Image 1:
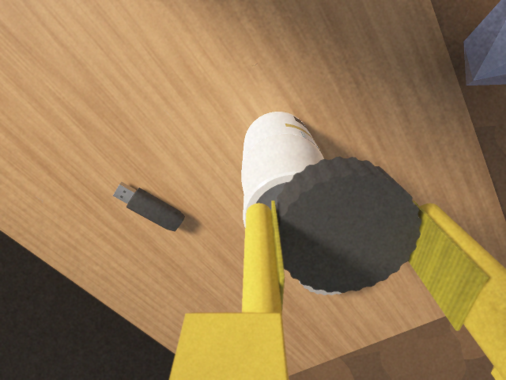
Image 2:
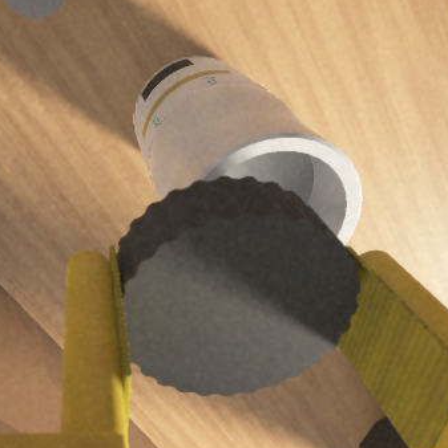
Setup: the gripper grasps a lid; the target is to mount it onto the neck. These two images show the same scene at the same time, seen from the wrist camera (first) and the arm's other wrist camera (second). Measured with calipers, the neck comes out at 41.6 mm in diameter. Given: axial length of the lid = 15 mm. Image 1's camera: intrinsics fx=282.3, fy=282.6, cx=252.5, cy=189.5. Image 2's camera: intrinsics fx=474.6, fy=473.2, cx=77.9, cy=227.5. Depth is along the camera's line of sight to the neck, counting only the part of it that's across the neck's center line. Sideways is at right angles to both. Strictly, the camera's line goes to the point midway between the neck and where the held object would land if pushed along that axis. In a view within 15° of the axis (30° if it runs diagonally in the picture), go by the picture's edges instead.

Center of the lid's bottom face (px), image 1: (335, 216)
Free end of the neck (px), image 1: (292, 217)
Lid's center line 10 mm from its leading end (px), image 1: (342, 231)
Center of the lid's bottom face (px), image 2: (216, 271)
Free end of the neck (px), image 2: (270, 220)
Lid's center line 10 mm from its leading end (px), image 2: (228, 300)
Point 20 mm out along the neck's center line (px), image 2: (307, 268)
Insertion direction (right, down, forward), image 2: [0.00, -0.48, 0.88]
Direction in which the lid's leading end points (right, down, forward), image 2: [-0.01, -0.52, 0.85]
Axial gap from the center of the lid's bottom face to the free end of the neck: 9.8 mm
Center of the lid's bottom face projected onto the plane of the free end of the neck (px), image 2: (205, 248)
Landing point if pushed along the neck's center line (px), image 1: (329, 202)
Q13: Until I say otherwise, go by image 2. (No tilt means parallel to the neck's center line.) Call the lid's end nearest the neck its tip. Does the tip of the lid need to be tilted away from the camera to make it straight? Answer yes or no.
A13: yes
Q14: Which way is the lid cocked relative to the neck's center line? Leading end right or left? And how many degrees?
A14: Right, 1 deg
